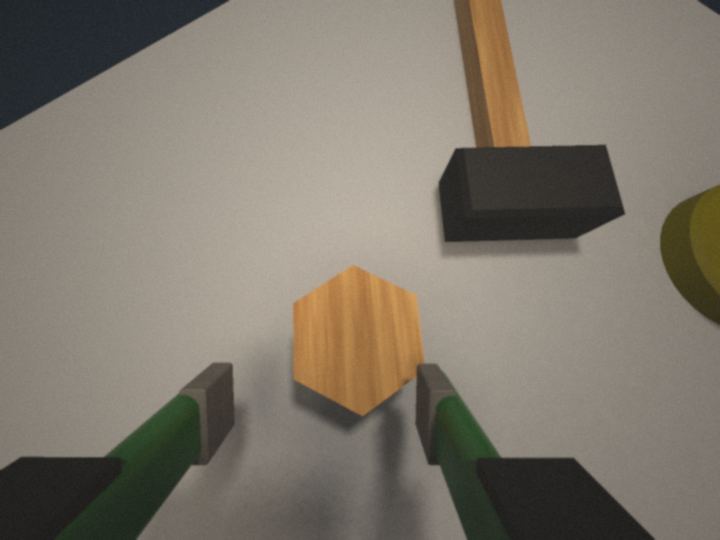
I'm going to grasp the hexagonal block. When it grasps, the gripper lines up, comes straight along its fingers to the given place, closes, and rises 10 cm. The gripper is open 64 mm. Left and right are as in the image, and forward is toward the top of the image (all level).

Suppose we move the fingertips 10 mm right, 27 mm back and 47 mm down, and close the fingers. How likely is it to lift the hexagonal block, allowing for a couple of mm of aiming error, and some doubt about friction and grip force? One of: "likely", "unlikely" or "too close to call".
unlikely
